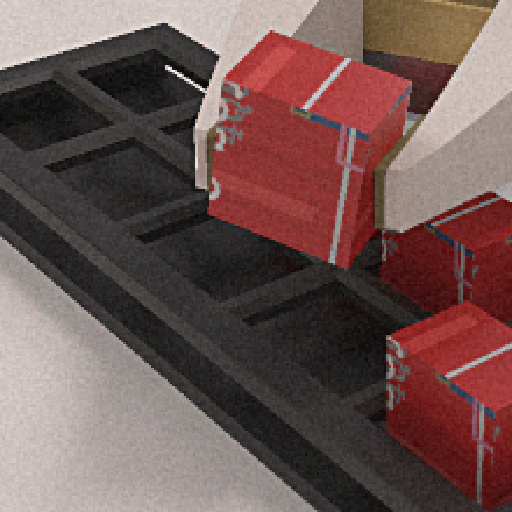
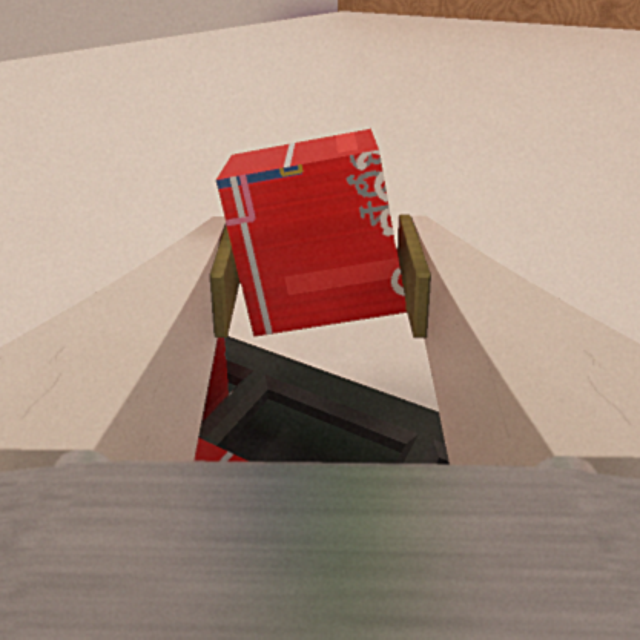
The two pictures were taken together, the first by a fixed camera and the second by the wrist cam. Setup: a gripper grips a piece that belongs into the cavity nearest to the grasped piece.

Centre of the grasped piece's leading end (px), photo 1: (299, 213)
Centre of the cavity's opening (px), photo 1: (340, 327)
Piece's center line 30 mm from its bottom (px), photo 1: (317, 88)
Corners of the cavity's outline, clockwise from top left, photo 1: (241, 311), (337, 271), (442, 344), (343, 390)
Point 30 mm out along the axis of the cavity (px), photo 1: (339, 199)
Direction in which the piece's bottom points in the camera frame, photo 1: [-0.14, 0.82, 0.56]
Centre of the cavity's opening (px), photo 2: (305, 445)
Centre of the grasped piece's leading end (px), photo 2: (329, 301)
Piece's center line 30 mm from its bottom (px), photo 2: (300, 161)
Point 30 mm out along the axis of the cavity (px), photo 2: (303, 323)
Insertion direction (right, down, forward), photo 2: [0.02, 0.94, 0.34]
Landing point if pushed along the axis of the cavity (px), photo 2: (329, 417)
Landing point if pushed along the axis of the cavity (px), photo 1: (301, 342)
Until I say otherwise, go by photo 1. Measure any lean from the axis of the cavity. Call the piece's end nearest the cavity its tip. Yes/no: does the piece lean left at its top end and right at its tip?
no
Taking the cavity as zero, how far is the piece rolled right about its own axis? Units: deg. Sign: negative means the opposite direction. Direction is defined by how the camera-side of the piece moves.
28
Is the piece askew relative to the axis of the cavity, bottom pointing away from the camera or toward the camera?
Away
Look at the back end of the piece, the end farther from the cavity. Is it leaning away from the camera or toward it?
Toward it
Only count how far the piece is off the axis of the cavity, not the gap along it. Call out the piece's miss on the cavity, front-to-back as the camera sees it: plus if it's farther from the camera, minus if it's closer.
-5.0 mm
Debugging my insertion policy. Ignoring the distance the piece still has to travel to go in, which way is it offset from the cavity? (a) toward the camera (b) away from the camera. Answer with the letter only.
a
